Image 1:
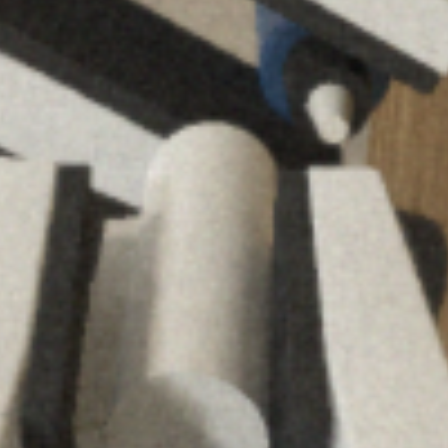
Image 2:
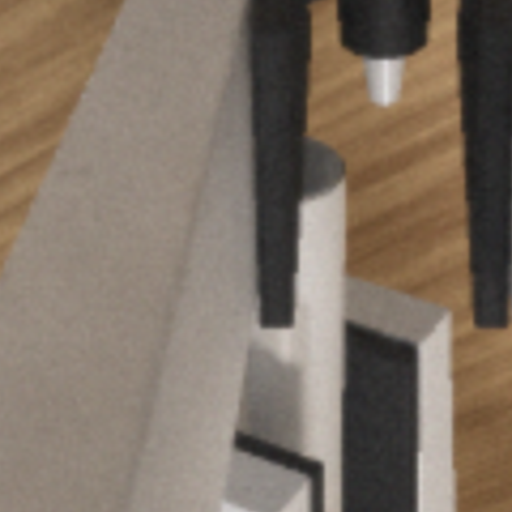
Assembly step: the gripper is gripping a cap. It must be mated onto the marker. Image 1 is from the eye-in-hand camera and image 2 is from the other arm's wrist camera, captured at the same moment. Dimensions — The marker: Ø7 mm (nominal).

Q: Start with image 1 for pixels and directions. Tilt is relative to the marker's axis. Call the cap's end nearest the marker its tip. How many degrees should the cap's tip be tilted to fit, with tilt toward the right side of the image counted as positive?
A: -2°
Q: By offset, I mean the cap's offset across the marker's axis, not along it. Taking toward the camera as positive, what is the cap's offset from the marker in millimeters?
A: -2.7 mm
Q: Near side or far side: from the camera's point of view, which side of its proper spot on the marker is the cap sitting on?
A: Far side
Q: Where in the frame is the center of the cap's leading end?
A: (213, 181)
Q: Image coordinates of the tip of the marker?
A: (333, 129)
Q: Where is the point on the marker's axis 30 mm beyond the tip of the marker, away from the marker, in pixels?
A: (357, 312)
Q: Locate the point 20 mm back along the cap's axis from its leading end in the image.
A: (200, 303)
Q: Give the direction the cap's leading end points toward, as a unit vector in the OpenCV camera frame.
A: [0.04, -0.43, 0.90]
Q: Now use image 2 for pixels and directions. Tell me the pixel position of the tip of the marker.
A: (384, 96)
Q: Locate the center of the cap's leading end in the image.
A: (276, 165)
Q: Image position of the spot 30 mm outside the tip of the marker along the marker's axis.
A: (384, 426)
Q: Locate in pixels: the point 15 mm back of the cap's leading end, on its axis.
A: (276, 343)
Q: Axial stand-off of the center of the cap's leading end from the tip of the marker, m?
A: 0.0019 m
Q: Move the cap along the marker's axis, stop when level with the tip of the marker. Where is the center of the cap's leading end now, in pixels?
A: (276, 142)
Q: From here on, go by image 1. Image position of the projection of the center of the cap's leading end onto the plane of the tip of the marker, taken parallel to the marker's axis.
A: (213, 171)
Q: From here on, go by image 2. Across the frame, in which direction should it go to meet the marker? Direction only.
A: right
